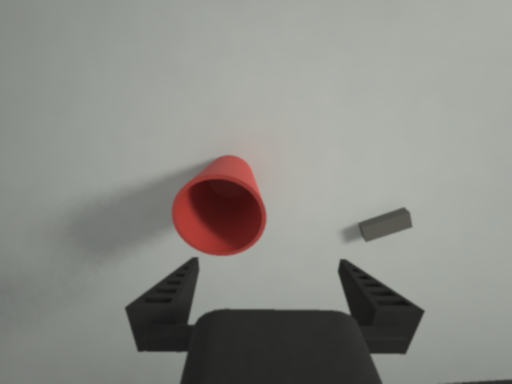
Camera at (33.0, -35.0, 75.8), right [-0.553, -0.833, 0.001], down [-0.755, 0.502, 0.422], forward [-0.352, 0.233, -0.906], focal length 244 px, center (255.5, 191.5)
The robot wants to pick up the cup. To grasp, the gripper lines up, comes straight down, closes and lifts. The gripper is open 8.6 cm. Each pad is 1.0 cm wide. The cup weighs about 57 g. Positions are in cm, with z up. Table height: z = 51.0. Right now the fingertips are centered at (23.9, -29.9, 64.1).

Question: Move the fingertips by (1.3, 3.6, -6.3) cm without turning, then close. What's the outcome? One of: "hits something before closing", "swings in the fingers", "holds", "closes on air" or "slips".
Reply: holds
